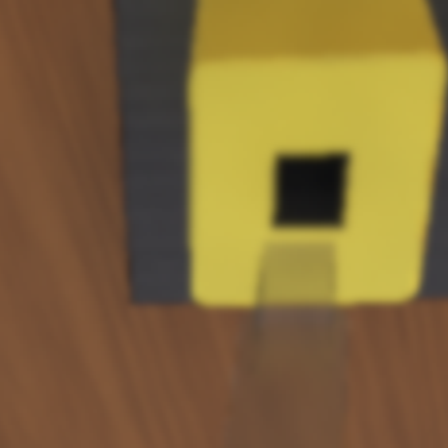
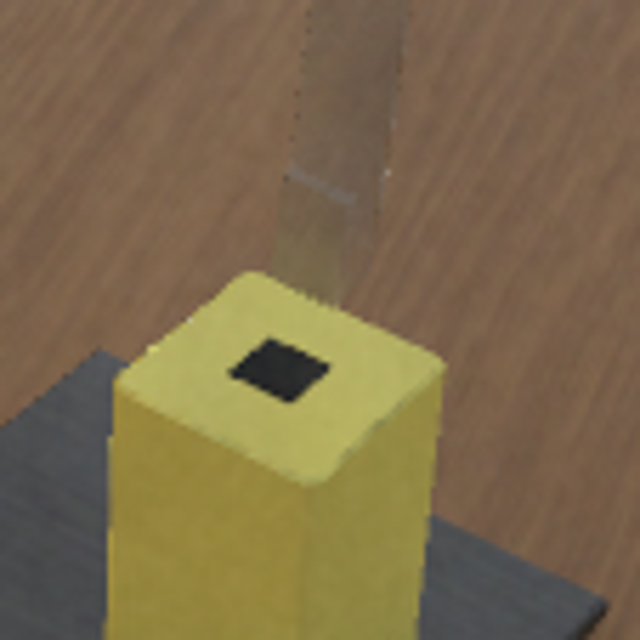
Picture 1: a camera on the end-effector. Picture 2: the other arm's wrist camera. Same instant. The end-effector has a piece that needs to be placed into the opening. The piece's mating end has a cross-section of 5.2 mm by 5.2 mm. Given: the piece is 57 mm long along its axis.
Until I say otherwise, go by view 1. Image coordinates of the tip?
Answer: [298, 275]
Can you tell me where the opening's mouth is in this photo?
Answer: [310, 191]
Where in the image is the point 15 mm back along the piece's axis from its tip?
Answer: [289, 384]
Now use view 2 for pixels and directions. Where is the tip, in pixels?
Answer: [320, 277]
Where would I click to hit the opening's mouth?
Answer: [279, 370]
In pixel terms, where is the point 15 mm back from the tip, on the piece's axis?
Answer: [344, 110]
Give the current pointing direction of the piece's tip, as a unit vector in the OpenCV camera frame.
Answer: [-0.02, 0.79, 0.61]
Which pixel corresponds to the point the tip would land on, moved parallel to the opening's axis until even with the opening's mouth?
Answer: [314, 354]
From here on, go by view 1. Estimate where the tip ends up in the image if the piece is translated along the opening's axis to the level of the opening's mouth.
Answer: [295, 233]
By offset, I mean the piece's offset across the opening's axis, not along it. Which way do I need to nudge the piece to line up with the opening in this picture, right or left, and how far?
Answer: Right, 1.3 mm
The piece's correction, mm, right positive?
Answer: 1.3 mm
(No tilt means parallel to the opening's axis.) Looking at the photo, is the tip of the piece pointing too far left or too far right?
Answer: It's pointing too far right.
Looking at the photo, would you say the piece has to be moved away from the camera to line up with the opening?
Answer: No
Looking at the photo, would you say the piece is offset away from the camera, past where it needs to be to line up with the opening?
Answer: Yes
